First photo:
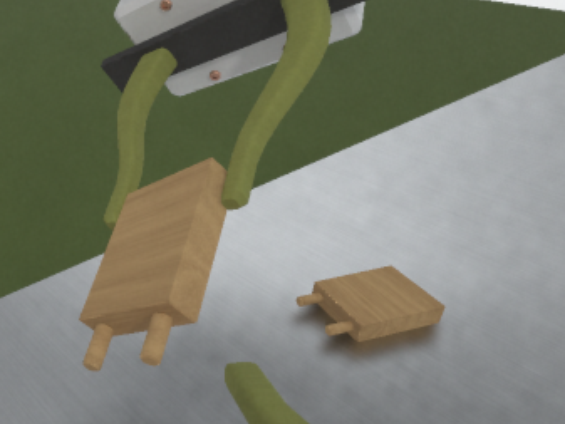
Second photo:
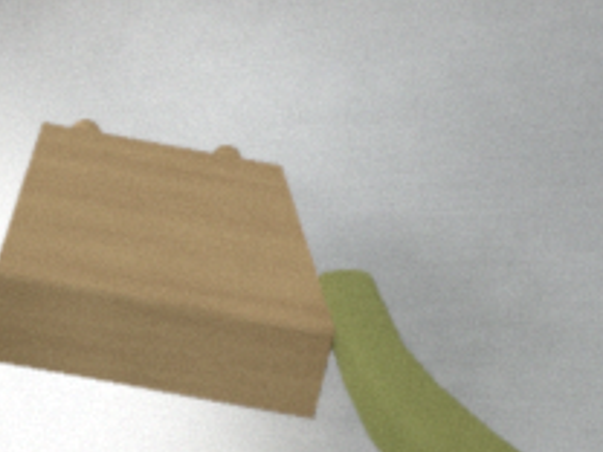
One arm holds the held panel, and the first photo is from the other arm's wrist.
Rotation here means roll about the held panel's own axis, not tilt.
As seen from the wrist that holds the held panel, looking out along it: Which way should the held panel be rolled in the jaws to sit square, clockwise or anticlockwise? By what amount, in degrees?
Anticlockwise, 11°
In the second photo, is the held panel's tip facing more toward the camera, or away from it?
Away
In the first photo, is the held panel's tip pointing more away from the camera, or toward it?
Toward
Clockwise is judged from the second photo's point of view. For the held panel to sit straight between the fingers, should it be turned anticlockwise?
Yes
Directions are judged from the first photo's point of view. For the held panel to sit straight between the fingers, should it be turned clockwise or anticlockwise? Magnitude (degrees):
Clockwise, 11°
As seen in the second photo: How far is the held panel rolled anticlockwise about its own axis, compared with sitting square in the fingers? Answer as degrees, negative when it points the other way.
-11
